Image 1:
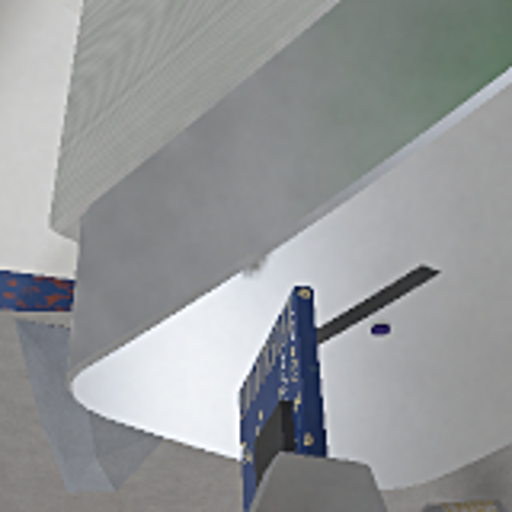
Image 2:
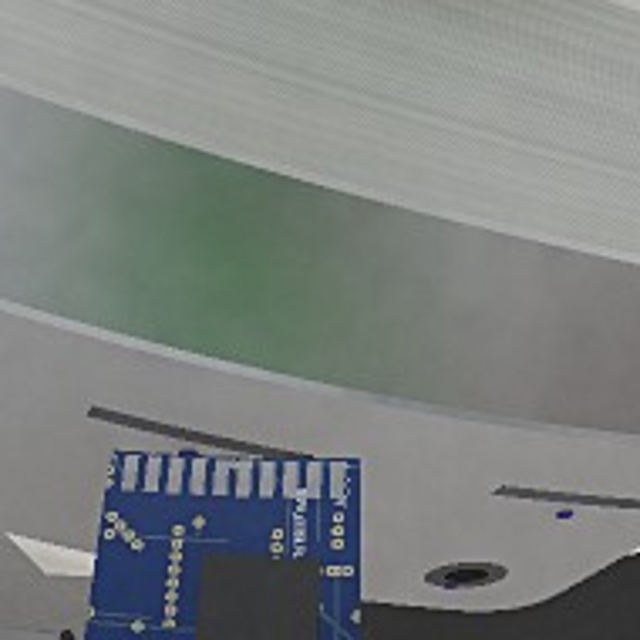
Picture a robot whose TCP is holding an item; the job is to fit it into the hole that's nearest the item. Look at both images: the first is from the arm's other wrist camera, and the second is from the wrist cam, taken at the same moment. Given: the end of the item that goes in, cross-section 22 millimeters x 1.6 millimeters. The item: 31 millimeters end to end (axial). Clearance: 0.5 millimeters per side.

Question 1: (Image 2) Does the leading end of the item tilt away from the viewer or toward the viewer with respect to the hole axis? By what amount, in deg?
0°
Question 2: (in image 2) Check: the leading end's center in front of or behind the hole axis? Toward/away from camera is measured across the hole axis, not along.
In front
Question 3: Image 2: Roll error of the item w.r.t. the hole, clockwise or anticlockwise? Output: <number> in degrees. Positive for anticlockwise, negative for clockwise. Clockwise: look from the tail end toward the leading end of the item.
26
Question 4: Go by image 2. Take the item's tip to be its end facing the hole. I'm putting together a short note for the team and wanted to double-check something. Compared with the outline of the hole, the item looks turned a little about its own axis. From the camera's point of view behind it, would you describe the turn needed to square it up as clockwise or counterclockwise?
Clockwise
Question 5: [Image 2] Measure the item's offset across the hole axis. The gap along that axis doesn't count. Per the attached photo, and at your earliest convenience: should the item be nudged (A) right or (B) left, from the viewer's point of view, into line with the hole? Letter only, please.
B
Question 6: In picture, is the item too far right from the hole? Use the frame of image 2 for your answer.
Yes
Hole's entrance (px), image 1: (351, 317)
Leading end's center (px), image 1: (272, 342)
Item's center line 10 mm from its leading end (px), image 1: (278, 436)
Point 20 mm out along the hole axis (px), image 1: (371, 490)
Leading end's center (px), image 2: (235, 459)
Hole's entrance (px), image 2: (201, 438)
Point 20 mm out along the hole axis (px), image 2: (185, 624)
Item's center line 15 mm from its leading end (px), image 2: (223, 615)
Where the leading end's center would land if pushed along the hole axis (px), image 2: (239, 394)
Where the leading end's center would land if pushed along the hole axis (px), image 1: (269, 284)
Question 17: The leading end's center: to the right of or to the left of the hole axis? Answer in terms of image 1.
Left
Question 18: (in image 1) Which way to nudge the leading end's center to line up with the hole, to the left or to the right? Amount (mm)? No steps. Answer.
Right, 8 mm
